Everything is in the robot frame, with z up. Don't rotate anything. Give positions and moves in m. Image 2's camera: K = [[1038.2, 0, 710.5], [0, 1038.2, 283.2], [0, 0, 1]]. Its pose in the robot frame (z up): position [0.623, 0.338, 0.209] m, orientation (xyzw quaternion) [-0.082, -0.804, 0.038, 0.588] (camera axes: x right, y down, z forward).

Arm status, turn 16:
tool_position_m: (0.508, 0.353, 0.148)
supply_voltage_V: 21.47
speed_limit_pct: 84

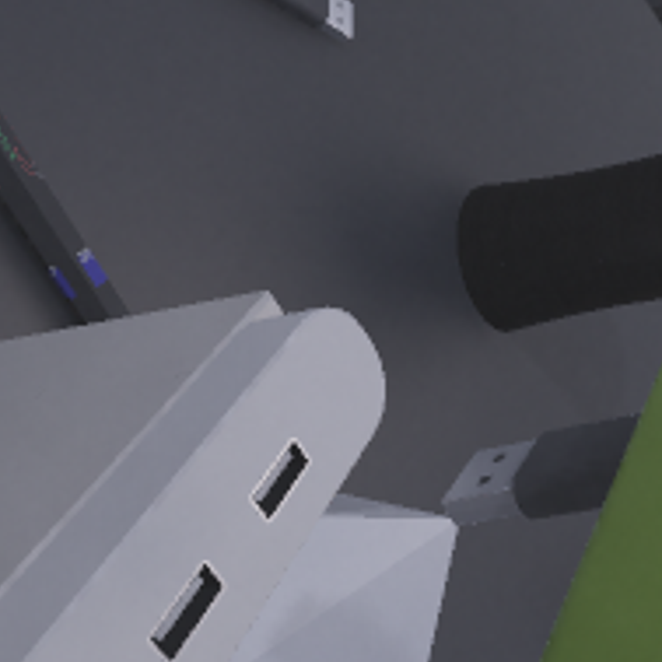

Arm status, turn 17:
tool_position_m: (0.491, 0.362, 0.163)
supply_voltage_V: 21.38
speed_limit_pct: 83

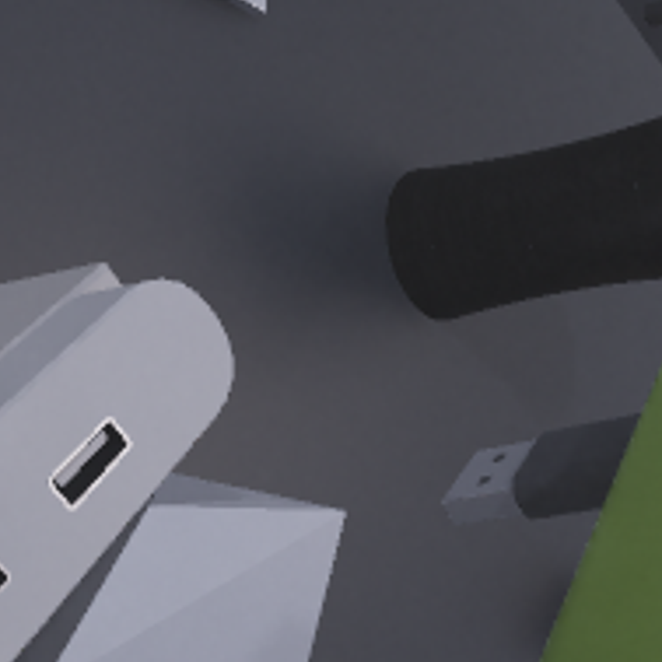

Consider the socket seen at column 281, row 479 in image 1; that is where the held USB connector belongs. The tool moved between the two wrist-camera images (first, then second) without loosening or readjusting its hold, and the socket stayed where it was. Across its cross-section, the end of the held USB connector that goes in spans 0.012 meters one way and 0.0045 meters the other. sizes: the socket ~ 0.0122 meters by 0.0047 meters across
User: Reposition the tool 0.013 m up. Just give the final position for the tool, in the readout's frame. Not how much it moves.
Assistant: (0.491, 0.362, 0.176)

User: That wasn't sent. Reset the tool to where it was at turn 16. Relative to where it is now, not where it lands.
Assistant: (0.017, -0.009, -0.015)
